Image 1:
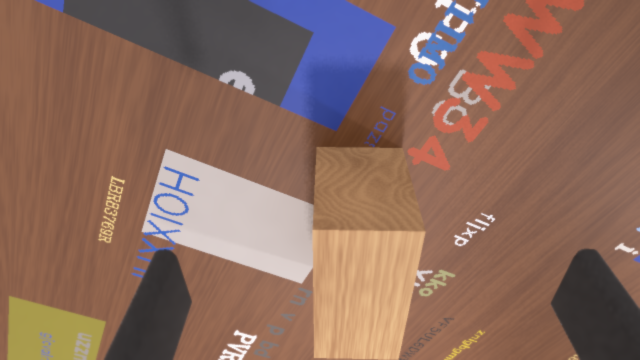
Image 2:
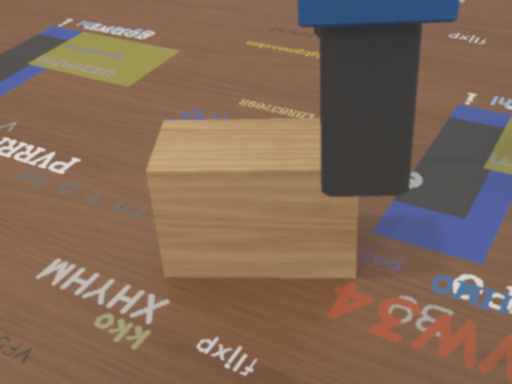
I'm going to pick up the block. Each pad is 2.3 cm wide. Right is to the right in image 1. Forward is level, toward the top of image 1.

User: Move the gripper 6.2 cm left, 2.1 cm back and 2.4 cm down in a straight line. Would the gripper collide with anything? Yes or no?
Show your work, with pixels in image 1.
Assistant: Path of the gripper's tip: [370, 275] to [178, 259]
Height above the table: 6.2 cm to 3.8 cm
After 4.6 cm, a finger hits the block at [393, 285].
Answer: Yes
